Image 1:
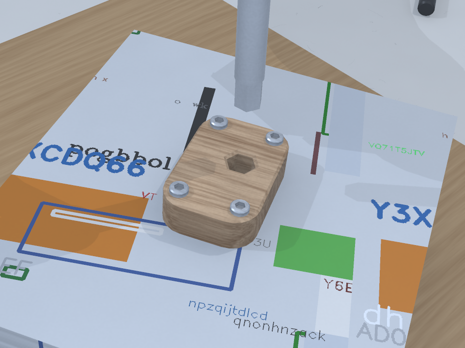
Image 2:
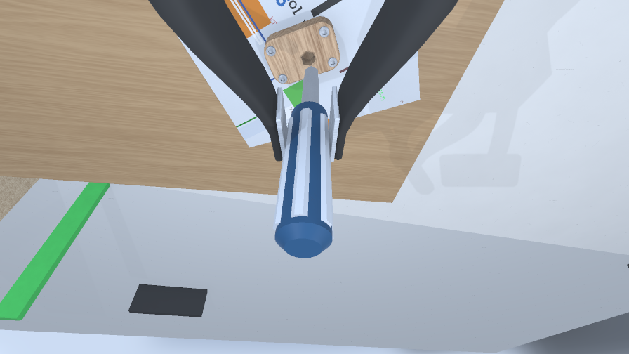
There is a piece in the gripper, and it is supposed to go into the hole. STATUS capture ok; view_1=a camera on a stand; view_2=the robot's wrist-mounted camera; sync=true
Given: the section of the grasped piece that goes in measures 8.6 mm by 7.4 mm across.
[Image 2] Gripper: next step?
Tilt the piece's rear end 2.3° right, pivoting on its tip. Twist it 17.9° counterclockwise, as seen from its rear end. Shift the piece 1.6 mm left and 1.1 mm to the far side. Then slide it straight in.
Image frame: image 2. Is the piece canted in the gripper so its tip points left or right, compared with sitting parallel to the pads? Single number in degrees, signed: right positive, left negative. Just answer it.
+2.4
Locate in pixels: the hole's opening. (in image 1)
[241, 161]
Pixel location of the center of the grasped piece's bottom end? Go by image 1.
[247, 104]
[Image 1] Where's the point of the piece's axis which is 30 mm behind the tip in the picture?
[253, 15]
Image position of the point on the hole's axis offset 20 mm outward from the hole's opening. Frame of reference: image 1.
[247, 110]
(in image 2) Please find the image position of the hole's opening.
[308, 59]
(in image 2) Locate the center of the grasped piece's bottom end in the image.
[311, 72]
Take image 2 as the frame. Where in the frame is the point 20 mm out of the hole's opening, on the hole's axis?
[308, 74]
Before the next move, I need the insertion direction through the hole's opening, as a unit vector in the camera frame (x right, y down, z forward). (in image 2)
[-0.01, -0.72, 0.69]
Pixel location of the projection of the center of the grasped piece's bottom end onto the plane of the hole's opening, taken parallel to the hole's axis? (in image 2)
[310, 57]
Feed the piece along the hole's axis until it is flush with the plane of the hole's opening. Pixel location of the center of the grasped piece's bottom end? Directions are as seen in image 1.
[241, 157]
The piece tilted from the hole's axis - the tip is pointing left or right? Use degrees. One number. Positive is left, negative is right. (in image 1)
-2.5
